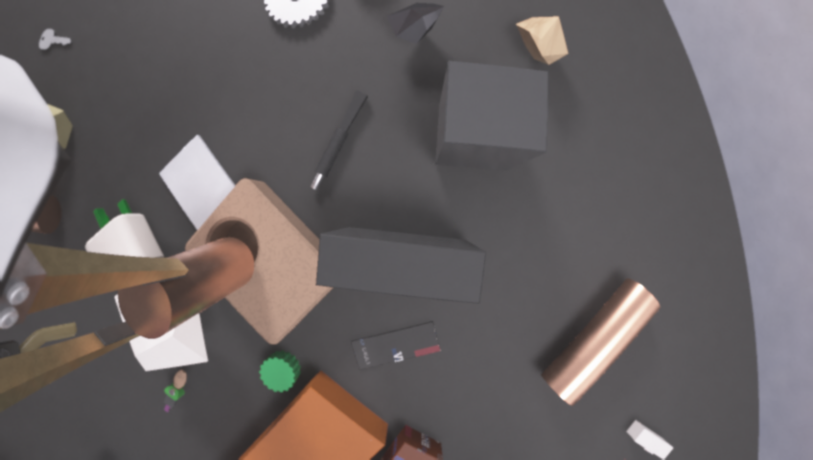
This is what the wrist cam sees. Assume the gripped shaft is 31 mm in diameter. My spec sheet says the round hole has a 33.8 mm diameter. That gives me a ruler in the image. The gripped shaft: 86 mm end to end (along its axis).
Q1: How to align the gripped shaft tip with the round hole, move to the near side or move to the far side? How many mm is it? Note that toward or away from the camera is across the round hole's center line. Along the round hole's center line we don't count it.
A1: 0 mm
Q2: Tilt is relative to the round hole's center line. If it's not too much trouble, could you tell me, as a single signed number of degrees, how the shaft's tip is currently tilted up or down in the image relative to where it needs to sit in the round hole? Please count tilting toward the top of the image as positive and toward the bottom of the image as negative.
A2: +5°
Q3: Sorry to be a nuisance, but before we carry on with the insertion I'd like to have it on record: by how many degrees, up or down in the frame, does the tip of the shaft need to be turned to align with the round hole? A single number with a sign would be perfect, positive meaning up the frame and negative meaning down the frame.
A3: -5°
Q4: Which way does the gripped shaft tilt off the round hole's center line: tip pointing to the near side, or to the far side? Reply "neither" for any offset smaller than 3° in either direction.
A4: Near side
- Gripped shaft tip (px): (231, 262)
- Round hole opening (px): (231, 247)
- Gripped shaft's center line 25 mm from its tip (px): (210, 272)
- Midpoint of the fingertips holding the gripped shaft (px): (161, 297)
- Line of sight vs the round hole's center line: 25°
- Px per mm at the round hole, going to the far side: 1.5
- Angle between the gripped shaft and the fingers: 10°
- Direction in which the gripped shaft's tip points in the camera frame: [0.09, -0.15, 0.99]
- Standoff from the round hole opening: 6 mm
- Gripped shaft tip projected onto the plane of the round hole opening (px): (235, 261)
